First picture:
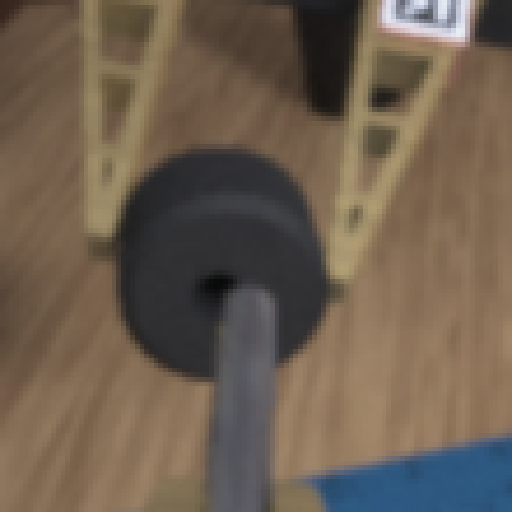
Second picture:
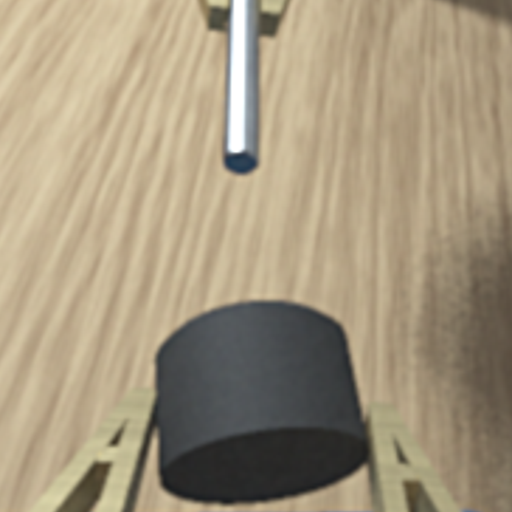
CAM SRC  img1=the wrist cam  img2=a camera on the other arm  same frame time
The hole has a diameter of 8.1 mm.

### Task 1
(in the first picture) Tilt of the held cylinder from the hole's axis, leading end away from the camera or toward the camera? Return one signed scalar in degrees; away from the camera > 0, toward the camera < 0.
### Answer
1
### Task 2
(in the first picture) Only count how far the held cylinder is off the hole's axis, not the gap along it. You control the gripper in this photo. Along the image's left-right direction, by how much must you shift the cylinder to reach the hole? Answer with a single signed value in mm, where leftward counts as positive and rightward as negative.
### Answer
+3.9 mm
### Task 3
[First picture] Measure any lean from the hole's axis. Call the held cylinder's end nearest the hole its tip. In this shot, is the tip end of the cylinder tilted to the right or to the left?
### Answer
It's tilted to the right.
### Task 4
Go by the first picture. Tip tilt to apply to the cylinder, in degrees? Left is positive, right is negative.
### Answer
+6°
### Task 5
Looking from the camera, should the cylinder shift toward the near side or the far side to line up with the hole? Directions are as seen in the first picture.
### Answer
Far side
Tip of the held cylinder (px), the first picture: [248, 308]
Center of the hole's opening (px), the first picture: [218, 296]
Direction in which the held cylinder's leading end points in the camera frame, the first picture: [-0.02, -0.42, 0.91]
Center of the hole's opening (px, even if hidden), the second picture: [257, 342]
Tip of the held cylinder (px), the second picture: [241, 164]
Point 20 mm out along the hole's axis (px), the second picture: [245, 245]
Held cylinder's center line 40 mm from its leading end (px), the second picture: [243, 19]
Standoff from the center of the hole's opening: 28.1 mm
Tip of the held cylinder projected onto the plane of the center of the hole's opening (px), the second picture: [259, 301]
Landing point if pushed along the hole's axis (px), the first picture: [232, 216]
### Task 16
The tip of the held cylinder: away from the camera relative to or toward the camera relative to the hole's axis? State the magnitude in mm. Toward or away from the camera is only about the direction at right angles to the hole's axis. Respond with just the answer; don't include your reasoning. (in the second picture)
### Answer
Toward, 13.2 mm
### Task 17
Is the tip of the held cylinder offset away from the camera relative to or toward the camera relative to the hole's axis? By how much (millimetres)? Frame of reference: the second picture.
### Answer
Toward, 13.2 mm
